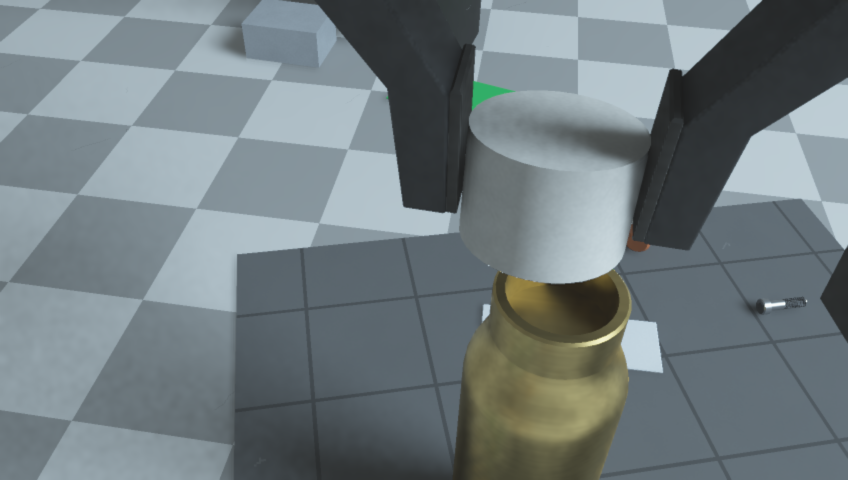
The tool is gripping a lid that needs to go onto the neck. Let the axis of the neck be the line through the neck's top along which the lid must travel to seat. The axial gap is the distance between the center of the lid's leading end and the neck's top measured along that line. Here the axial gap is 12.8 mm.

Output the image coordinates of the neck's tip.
(562, 291)
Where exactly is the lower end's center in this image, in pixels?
(541, 233)
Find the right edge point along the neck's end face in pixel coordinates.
(629, 305)
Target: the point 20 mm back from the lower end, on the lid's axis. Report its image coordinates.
(557, 138)
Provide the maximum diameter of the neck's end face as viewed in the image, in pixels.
135 px
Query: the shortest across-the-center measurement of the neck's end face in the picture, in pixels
94 px
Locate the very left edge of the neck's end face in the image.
(496, 278)
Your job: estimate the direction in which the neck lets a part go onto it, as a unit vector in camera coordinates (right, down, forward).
[-0.02, 0.74, 0.68]
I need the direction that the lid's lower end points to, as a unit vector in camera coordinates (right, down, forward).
[-0.05, 0.82, 0.57]
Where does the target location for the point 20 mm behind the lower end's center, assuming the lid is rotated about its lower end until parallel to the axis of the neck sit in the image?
(556, 146)
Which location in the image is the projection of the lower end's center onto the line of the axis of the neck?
(572, 243)
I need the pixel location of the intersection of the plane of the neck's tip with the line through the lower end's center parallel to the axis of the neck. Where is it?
(532, 281)
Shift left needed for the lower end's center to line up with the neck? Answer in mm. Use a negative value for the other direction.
-6.0
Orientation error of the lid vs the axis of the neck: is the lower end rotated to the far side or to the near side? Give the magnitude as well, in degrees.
near side, 8 deg
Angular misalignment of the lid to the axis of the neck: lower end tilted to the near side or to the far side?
near side
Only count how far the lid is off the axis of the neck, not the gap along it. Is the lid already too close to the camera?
No
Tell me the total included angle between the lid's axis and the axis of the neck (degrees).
8 deg
